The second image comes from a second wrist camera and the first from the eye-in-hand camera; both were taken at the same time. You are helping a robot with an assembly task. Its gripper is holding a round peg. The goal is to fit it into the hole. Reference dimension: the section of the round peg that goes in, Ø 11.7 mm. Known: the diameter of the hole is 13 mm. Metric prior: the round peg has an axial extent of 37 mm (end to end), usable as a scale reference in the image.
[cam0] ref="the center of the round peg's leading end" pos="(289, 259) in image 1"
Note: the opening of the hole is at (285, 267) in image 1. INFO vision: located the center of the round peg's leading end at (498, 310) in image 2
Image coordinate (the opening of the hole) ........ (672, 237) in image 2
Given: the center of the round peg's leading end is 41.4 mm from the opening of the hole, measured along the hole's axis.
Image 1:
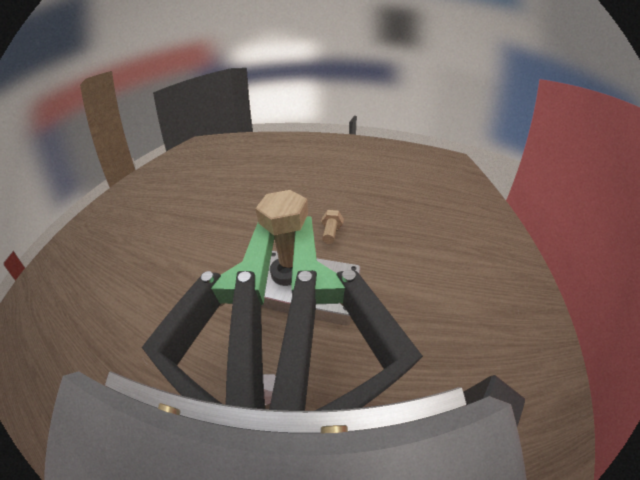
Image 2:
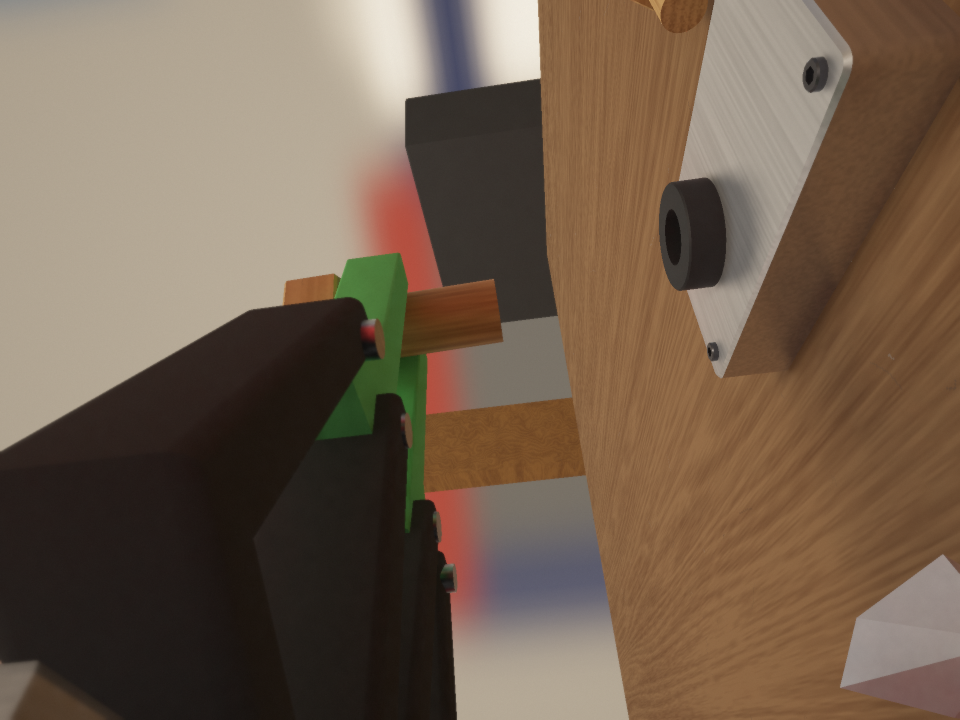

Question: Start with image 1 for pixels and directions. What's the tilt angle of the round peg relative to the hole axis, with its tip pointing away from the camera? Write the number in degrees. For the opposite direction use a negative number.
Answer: +2
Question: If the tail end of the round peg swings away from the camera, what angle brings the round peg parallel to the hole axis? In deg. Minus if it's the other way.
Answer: +2
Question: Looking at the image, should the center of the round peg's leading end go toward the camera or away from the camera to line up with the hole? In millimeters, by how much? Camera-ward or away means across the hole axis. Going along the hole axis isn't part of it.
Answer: away, 33.8 mm
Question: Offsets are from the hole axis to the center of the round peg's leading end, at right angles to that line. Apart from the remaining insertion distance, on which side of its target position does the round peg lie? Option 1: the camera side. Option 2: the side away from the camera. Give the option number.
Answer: 1
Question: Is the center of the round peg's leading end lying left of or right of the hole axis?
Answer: right
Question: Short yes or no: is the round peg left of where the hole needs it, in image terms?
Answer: No
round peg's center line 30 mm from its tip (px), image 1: (283, 215)
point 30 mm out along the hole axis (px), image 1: (280, 237)
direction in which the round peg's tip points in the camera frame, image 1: [0.01, 0.73, 0.68]
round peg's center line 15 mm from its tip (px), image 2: (418, 323)
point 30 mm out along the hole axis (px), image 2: (543, 254)
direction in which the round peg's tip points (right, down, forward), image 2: [0.99, -0.15, -0.03]
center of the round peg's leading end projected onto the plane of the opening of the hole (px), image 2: (727, 281)
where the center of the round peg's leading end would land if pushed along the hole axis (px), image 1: (295, 302)
